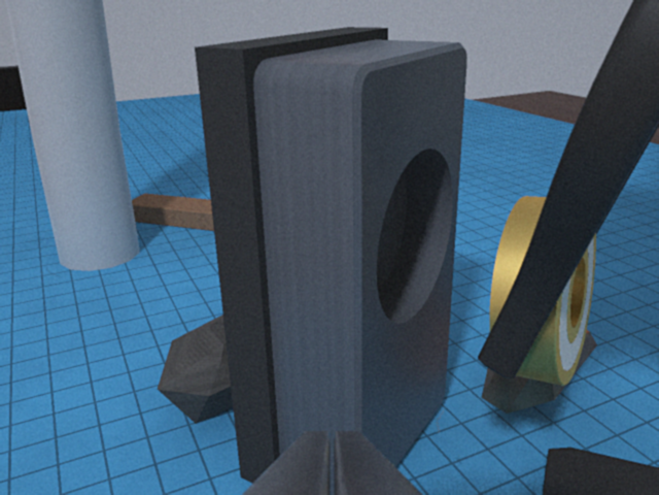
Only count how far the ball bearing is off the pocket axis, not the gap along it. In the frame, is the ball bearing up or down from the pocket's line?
It's down from the line in the frame.
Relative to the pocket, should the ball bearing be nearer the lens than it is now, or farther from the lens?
Nearer
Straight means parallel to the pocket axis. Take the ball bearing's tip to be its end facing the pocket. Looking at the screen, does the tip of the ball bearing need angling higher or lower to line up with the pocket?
Higher
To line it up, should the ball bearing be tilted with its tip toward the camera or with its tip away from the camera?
Tilt it 1.9° with its tip toward the camera.
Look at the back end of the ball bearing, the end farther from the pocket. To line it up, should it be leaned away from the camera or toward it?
Away
